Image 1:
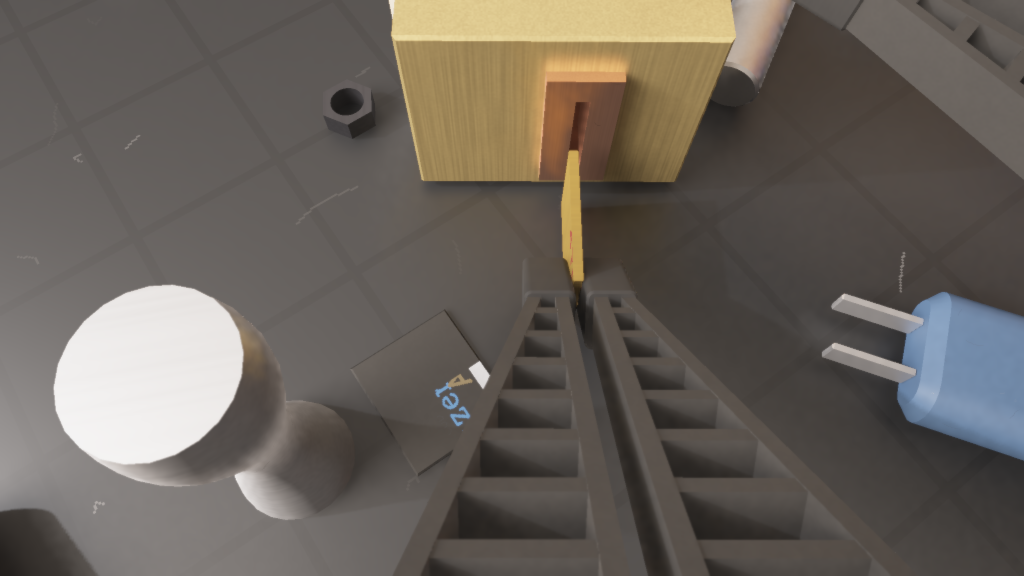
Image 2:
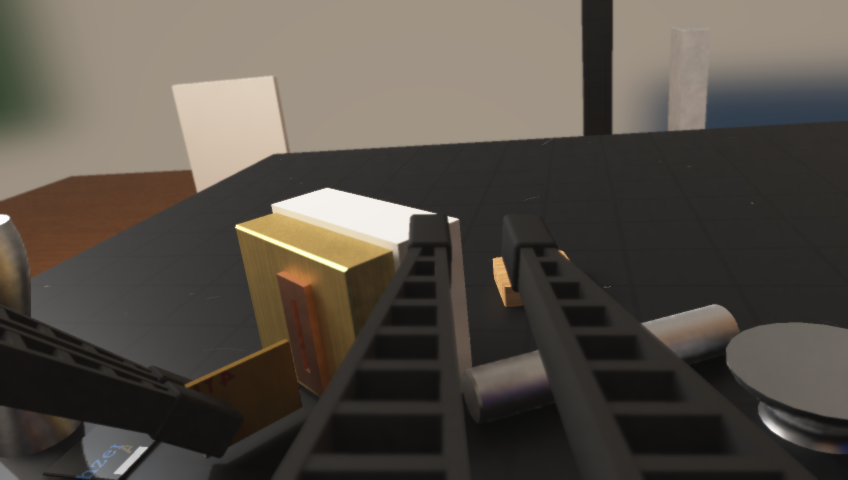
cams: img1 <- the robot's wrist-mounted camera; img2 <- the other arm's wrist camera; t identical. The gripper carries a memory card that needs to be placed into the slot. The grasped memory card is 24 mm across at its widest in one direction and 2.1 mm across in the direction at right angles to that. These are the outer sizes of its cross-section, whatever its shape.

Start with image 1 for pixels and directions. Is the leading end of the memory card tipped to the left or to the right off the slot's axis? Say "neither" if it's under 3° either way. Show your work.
Leading end at (569, 178)
20 mm back along its center line: (571, 253)
If it were straight, that would be at (571, 253)
The difference has a component of 0.0 px to the left
At about 4.37 px/mm, that's 0.0 / 4.37 = 0.0 mm
Its tail end leans asin(0.0 / 20) = 0° that way
Answer: neither
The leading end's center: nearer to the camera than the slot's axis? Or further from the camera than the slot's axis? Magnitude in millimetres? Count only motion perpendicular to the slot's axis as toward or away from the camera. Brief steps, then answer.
Image 1: leading end at (569, 178), slot at (577, 136)
Image 2: leading end at (294, 373), slot at (300, 336)
Let g be the gap along the axis, d the offset away from image 1's camera, and s the offset to the right in image 1
s ≈ -2.4 mm
In image 1 it looks 9.7 mm out along the axis: 0.82 g + 0.57 d = 9.7
In image 2 it looks 9.7 mm across the axis (down is positive): 0.92 d + 0.4 s = 9.7
Solving: g = 3.8 mm, d = 11.6 mm
Answer: Further, 11.6 mm
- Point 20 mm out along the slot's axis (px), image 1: (580, 214)
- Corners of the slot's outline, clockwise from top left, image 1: (575, 101), (590, 102), (579, 166), (566, 166)
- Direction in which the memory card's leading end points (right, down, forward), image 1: [0.00, -0.92, 0.39]
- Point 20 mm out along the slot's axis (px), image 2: (240, 364)
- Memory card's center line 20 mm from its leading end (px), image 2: (235, 403)
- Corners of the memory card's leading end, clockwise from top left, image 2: (286, 338), (289, 340), (302, 406), (299, 404)
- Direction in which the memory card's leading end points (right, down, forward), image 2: [0.74, -0.30, 0.60]
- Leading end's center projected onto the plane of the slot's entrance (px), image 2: (305, 368)
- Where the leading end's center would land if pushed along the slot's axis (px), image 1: (568, 164)
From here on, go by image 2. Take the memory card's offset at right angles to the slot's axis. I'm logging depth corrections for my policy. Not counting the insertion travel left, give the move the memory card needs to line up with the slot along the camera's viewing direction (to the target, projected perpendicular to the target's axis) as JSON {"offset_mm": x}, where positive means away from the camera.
{"offset_mm": -7.0}
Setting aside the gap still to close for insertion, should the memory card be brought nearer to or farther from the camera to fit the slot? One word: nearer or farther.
nearer
